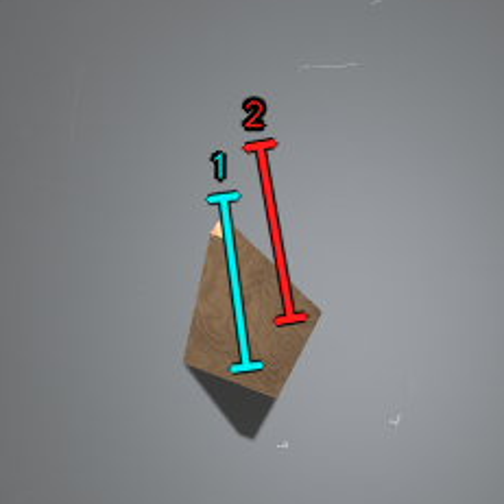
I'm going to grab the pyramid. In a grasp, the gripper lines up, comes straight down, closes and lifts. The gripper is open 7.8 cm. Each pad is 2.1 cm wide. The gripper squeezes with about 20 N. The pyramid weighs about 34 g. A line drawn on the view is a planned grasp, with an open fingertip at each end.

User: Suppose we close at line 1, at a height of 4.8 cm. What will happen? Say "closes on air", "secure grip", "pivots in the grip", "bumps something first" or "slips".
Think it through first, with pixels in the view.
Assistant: Open fingertips: [223, 197] and [246, 367]
Way in: clear.
The fingers overlap it by 2.9 cm from their tips.
Width at the pads: 2.7 cm
Once gripped, the pads press on it about 20° from head-on.
Weight: about 34 g
Center of mass: [245, 310], 0.0 cm horizontally from the middle of where it's gripped
The pads can hold that.
Answer: secure grip
